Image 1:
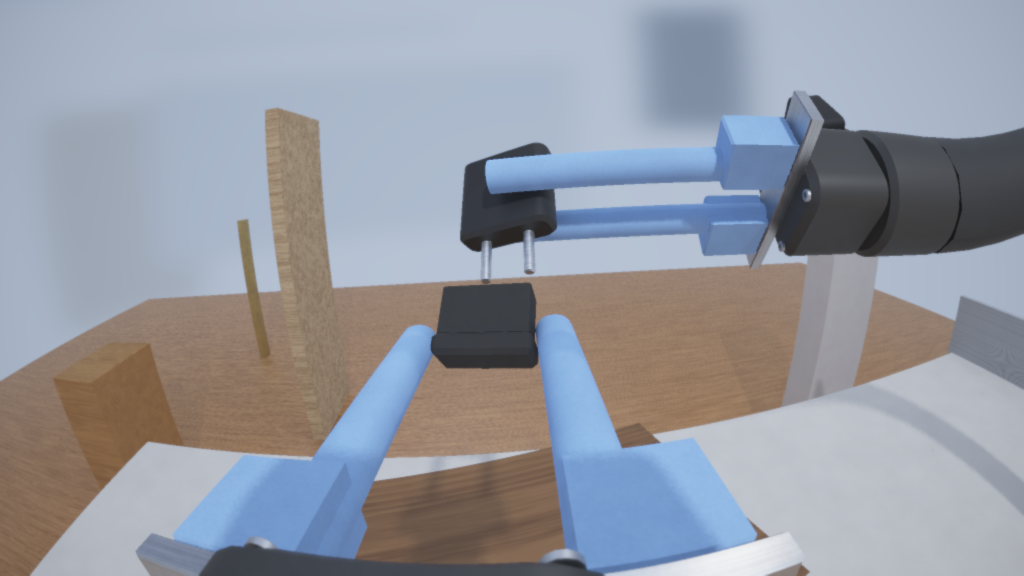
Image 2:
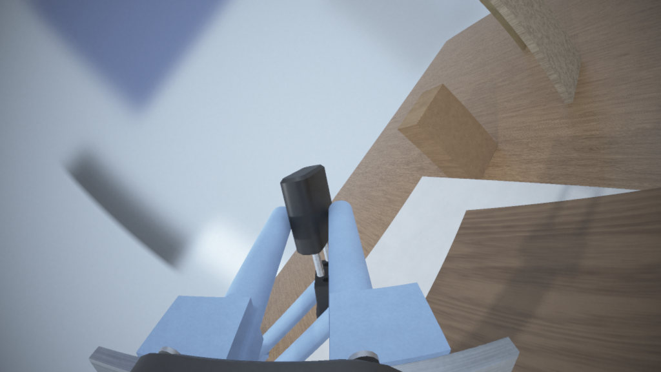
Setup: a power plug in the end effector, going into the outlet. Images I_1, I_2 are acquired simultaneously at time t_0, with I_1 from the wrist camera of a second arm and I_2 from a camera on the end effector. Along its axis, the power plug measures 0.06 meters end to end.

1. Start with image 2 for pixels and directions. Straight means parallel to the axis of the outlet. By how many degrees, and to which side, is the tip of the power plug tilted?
5° to the right
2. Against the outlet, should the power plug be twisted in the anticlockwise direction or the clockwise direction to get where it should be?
anticlockwise
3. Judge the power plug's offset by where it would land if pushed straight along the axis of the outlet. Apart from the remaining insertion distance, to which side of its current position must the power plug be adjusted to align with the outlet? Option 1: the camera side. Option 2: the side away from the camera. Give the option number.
2
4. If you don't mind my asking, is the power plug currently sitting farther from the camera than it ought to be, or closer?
closer
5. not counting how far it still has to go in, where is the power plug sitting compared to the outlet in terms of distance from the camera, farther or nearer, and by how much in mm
nearer, 6 mm
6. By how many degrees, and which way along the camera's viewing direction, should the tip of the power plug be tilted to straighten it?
3° away from the camera
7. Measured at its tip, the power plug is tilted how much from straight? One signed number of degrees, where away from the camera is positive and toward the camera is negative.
-3°
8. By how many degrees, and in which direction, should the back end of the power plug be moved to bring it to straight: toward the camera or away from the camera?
3°, toward the camera
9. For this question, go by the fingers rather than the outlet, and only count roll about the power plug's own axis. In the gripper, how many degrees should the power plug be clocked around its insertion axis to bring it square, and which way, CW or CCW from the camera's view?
14° CCW
